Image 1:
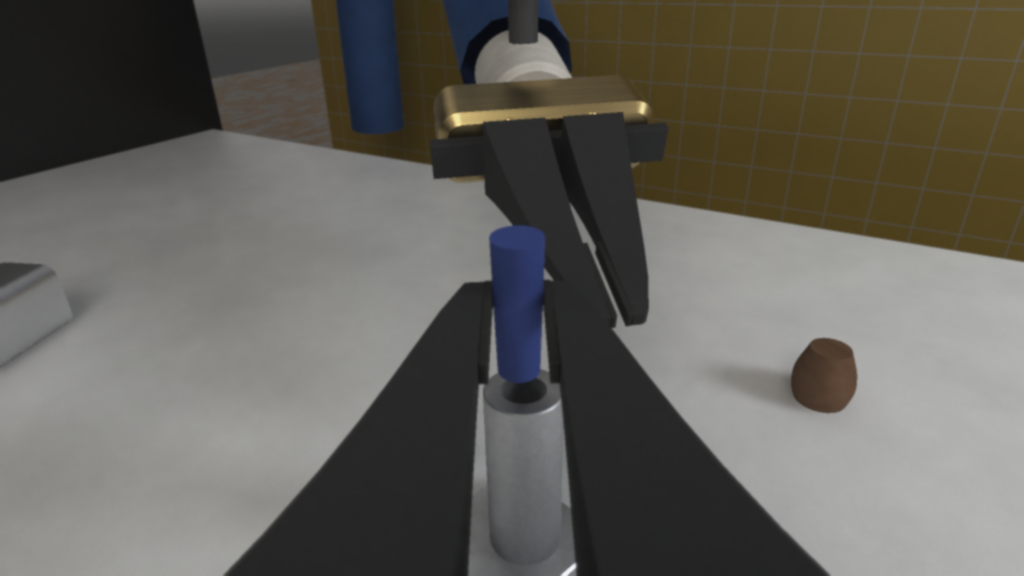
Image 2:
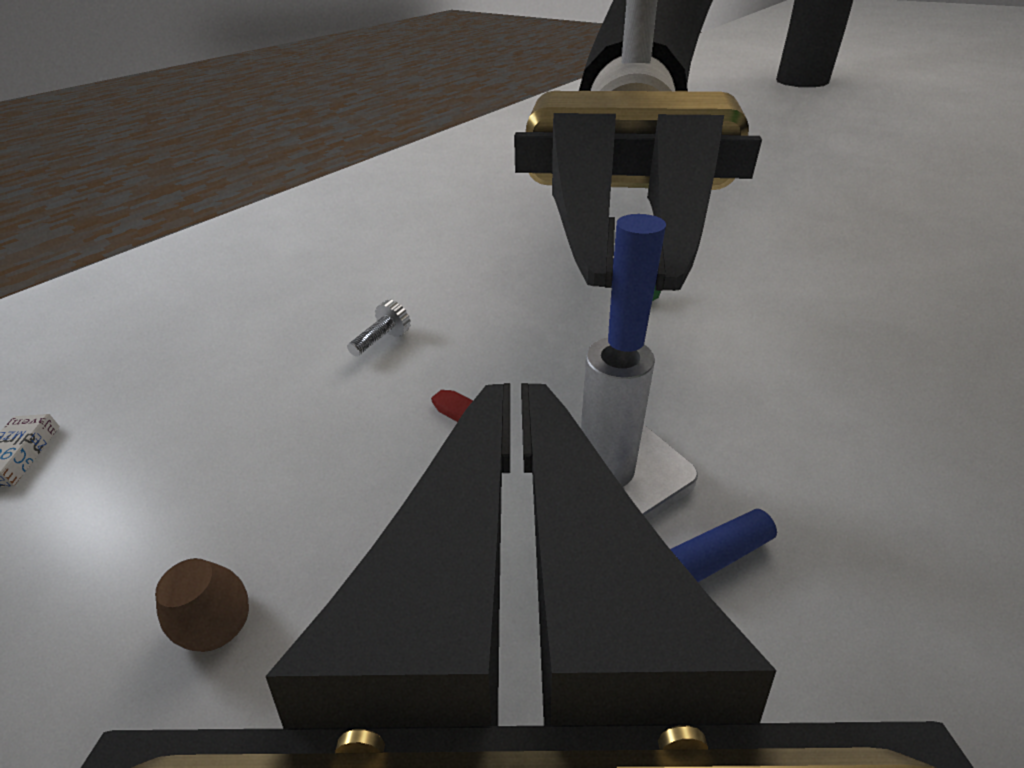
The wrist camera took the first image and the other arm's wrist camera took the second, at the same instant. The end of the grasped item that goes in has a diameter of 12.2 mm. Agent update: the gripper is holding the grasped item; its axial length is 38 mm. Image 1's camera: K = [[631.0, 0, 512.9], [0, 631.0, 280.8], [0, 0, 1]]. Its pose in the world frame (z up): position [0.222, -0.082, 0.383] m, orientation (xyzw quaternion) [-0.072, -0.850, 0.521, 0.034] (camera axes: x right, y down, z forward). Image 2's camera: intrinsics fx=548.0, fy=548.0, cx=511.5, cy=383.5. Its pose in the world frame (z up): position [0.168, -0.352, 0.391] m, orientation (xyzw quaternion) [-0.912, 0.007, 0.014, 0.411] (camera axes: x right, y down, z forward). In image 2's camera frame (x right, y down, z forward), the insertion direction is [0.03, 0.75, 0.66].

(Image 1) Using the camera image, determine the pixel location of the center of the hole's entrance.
x=523, y=389

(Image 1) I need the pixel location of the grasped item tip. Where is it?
x=519, y=369

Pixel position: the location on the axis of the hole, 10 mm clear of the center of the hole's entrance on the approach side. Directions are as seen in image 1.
x=523, y=357

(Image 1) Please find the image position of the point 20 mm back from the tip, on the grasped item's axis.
x=518, y=303

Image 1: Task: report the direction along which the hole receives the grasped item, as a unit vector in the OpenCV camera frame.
[0.02, 0.89, 0.45]

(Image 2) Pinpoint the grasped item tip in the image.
x=626, y=340

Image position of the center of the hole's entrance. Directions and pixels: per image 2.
x=620, y=356

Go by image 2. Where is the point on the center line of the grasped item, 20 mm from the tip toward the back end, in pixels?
x=633, y=283

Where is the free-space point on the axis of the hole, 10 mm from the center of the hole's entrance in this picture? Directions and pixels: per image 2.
x=623, y=330

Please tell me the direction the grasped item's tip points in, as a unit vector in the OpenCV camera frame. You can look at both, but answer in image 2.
[0.03, 0.77, 0.63]

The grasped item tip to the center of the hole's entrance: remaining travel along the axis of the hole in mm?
6 mm

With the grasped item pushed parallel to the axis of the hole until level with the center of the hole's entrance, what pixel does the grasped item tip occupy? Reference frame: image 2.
x=623, y=356

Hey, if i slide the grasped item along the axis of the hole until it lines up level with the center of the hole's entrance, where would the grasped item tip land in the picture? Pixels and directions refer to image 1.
x=519, y=388
